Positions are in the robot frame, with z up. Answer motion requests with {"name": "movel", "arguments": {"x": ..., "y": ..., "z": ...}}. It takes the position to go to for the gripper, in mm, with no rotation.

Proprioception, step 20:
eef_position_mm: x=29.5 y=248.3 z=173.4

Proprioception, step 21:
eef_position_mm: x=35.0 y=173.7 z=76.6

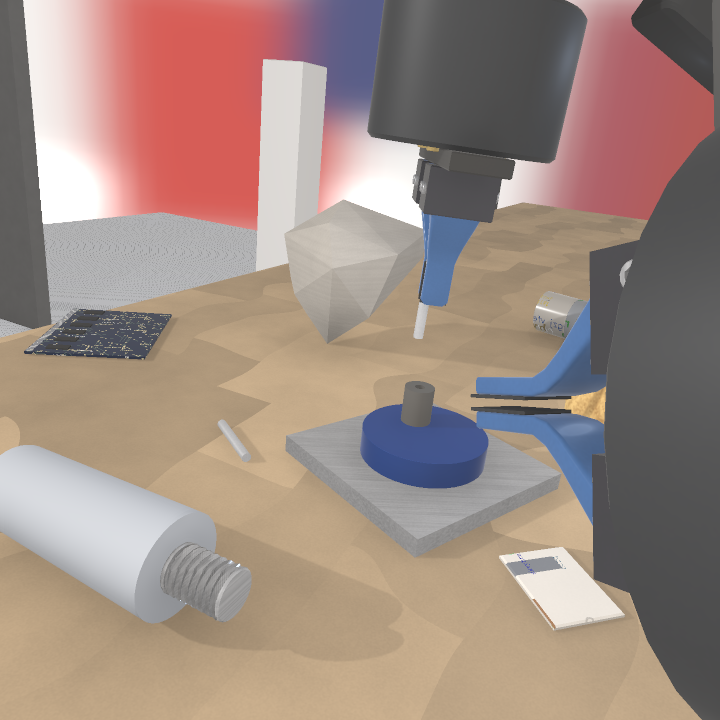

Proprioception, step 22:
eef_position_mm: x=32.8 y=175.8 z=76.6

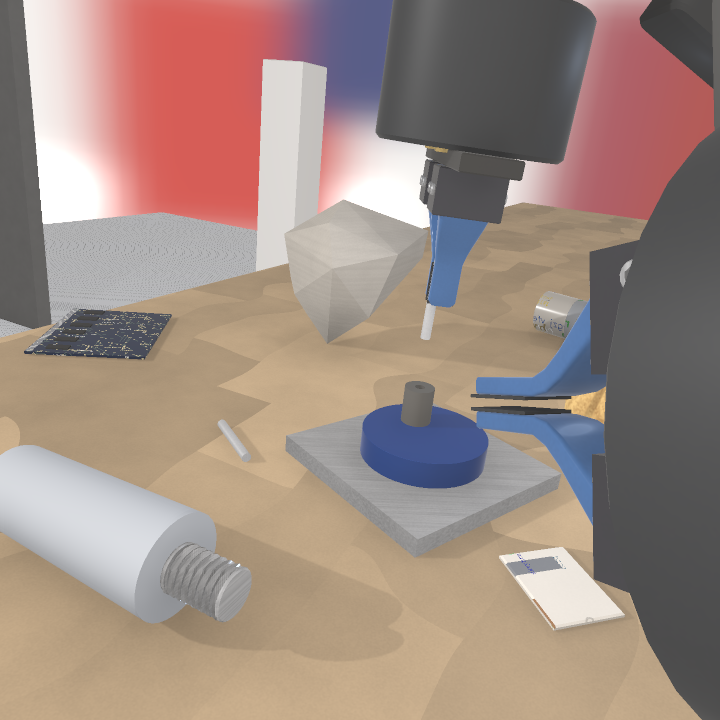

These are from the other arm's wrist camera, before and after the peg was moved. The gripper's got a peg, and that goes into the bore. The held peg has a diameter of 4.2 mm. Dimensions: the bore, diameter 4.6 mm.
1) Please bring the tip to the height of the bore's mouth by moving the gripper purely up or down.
{"name": "movel", "arguments": {"x": 32.8, "y": 175.8, "z": 52.8}}
